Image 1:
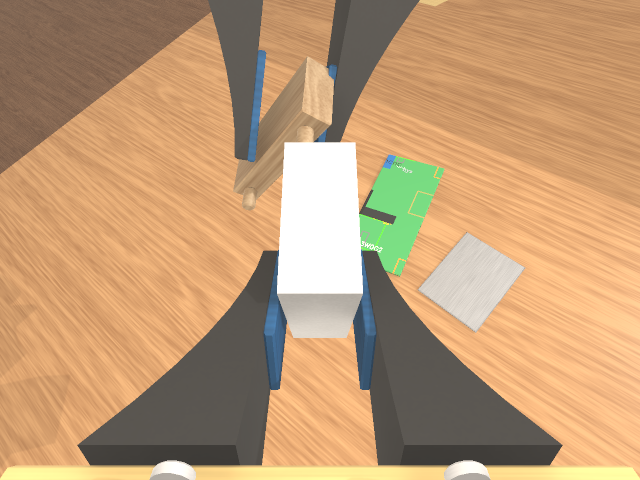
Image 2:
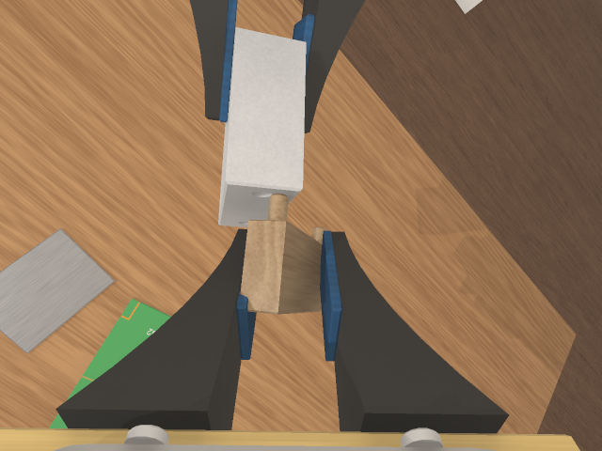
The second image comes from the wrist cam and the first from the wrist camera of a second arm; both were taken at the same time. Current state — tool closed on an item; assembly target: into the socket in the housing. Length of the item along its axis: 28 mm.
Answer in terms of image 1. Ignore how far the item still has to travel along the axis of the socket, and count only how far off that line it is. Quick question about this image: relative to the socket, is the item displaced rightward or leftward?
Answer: It's displaced leftward.

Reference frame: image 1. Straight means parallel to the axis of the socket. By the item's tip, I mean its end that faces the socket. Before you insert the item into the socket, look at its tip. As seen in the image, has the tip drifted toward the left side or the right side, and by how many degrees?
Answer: The left side, 3 degrees

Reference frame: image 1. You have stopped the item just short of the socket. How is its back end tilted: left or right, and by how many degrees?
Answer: Right, 3°

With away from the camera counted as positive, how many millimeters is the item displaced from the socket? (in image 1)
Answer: -3 mm

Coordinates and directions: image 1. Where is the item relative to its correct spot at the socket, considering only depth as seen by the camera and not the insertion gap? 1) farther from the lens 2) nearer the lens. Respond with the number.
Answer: 2

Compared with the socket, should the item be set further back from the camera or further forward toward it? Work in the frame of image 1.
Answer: Further back
